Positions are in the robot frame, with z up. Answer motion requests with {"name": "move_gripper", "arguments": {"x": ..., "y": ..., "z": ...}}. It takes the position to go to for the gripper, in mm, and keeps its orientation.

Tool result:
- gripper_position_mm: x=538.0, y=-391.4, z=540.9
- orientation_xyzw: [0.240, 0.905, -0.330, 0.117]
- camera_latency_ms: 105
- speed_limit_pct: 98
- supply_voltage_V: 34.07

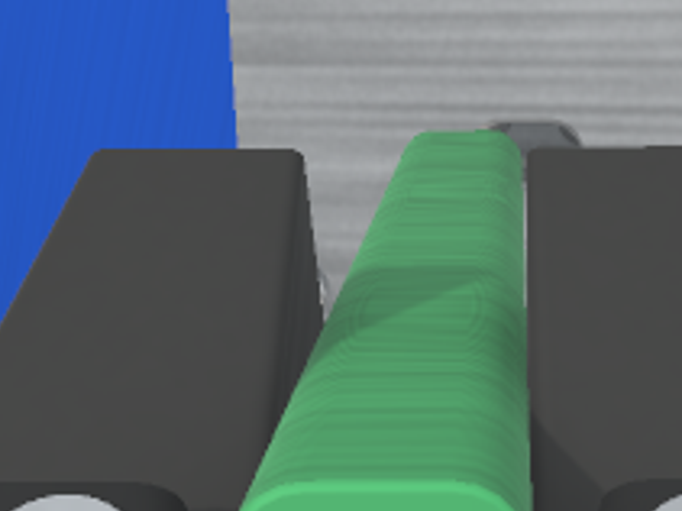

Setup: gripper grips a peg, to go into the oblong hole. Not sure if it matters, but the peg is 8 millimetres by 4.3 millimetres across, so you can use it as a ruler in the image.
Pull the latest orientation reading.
[0.240, 0.905, -0.330, 0.117]
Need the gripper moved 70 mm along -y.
{"name": "move_gripper", "arguments": {"x": 538.0, "y": -461.4, "z": 540.9}}
